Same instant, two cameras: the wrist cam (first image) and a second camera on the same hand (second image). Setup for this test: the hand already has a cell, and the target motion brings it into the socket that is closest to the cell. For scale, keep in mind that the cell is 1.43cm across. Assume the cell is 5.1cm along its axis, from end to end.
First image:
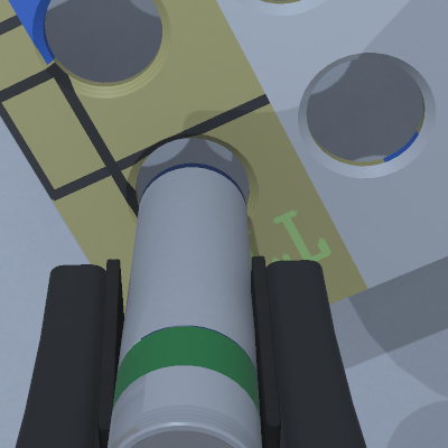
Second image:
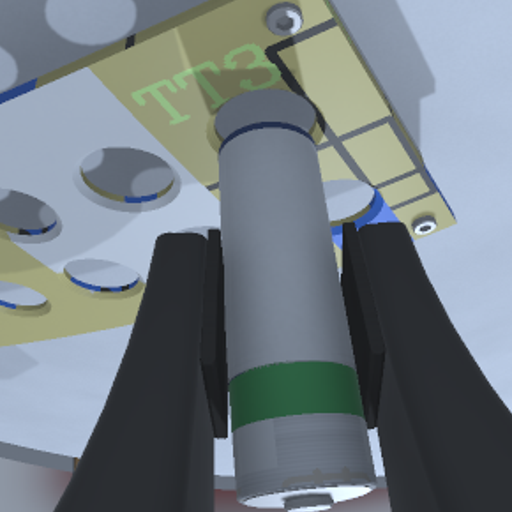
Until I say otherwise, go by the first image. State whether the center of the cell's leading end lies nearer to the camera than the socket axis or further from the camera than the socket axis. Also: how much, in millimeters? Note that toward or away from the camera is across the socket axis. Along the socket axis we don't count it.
0 mm
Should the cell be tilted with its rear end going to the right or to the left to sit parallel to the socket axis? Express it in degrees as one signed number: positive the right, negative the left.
0
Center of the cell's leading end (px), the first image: x=192, y=210
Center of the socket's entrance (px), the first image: x=192, y=194
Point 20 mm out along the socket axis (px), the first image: x=188, y=274
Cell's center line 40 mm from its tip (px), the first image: x=185, y=414
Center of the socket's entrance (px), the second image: x=266, y=130
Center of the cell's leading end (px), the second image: x=267, y=151
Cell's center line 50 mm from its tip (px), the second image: x=308, y=498
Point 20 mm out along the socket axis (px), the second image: x=278, y=241
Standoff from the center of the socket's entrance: 4 mm
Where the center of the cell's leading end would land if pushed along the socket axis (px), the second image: x=265, y=130
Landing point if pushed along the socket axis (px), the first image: x=193, y=194
